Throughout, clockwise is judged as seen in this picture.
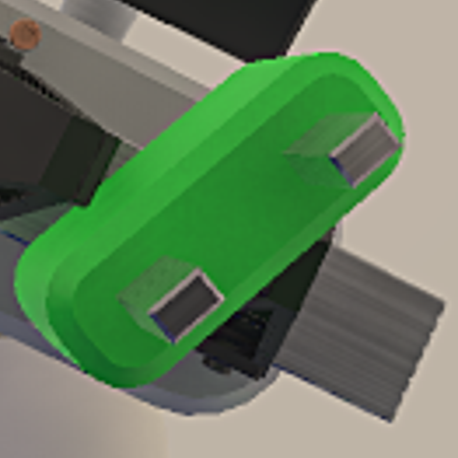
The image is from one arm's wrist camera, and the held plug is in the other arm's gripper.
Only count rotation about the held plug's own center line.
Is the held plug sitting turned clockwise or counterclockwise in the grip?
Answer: clockwise
